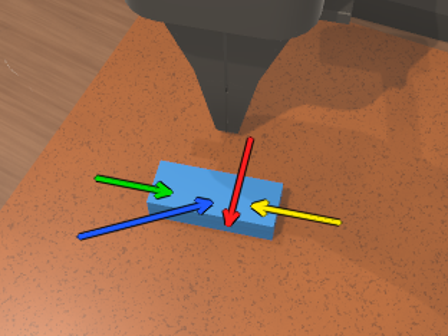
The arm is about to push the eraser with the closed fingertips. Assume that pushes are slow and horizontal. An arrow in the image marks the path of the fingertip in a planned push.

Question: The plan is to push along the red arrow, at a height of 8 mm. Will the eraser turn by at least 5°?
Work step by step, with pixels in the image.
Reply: The push goes from (250, 139) to (228, 223).
In the image, it goes mostly down.
The center of mass is at (215, 199).
The push's line passes right of the center of mass.
Pushing down, right of the center of mass, turns it clockwise.
Answer: Yes.
